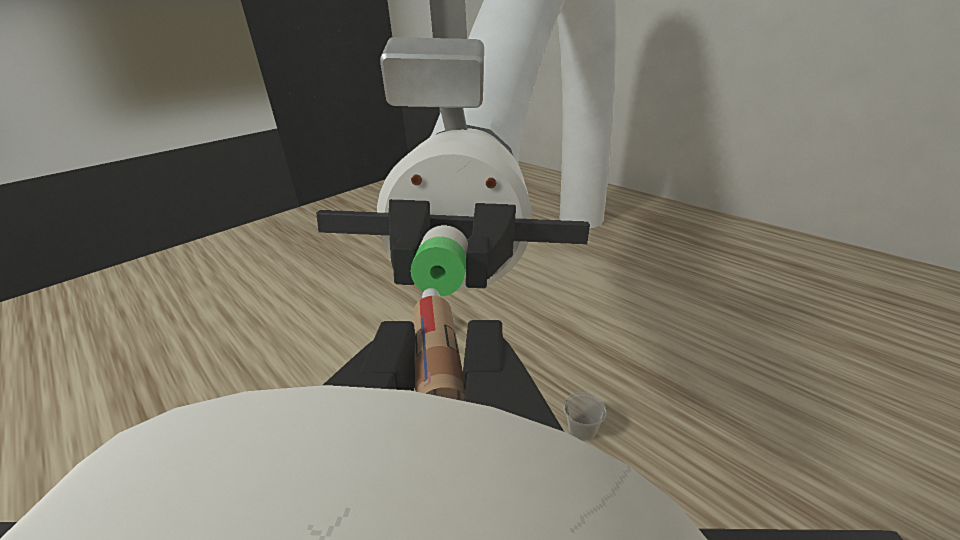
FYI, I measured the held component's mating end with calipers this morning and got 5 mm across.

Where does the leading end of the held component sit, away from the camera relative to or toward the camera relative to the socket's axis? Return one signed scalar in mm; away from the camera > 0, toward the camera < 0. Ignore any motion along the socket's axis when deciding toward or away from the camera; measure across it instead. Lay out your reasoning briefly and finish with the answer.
Tip at (430, 295), socket at (437, 272)
Gap along the axis ≈ 24.4 mm
Pushed straight in, it lands at (440, 263)
Its miss has a component of 9.6 px toward the camera
Scale that way ≈ 2.64 px/mm
Offset = 9.6 / 2.64 = 3.6 mm
So: -3.6
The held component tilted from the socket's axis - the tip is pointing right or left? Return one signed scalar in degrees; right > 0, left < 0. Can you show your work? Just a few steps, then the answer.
Tip at (430, 295)
30 mm back along its center line: (437, 355)
If it were straight, that would be at (412, 355)
The difference has a component of 23.4 px right
At about 4.38 px/mm, that's 23.4 / 4.38 = 5.3 mm
Its back end leans asin(5.3 / 30) = 10° that way, so its tip points left
So: -10
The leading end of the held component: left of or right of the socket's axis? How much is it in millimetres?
0.0 mm
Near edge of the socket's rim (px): (439, 265)
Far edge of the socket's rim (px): (435, 279)
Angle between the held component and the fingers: 11°
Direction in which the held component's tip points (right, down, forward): [-0.15, -0.40, 0.90]
